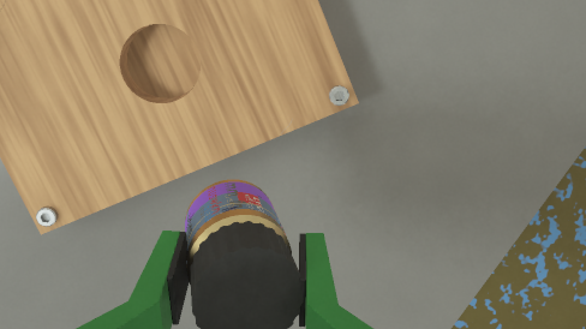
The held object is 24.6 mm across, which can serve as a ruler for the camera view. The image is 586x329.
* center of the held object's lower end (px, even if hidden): [229, 218]
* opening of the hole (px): [160, 64]
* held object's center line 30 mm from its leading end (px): [243, 276]
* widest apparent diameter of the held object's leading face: 75 px
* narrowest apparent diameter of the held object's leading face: 68 px
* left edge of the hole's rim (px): [119, 64]
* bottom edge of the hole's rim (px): [161, 103]

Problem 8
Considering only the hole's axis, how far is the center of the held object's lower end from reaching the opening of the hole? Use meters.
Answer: Unclear from nearly end-on: about 0.0240 to 0.0430 m. A side view would help.
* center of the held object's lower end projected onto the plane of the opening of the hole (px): [236, 172]
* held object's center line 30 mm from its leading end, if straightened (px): [221, 275]

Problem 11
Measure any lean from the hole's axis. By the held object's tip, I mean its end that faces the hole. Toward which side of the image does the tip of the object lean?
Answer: Left

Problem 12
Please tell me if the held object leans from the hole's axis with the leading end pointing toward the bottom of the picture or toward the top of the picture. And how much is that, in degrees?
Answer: up, 1°

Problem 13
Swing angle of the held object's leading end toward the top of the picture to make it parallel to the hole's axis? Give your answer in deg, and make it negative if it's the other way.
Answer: -1

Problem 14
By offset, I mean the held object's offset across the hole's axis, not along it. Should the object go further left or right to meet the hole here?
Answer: left

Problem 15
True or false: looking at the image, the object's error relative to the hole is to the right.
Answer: True

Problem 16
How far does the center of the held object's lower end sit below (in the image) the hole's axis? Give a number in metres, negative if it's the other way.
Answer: 0.0387

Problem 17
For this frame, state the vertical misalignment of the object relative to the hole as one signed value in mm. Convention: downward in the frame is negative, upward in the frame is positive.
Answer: -38.7 mm
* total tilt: 10°
